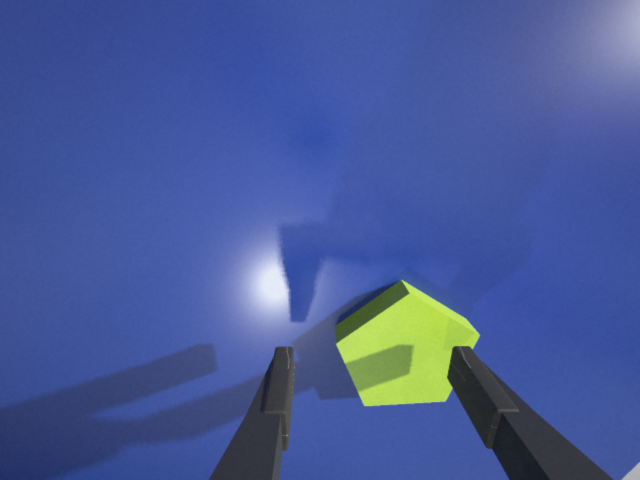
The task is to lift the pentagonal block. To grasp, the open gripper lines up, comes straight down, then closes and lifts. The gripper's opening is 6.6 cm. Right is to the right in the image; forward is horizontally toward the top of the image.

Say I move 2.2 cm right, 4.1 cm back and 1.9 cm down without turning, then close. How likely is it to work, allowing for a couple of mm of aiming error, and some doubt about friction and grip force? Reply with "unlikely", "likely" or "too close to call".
too close to call
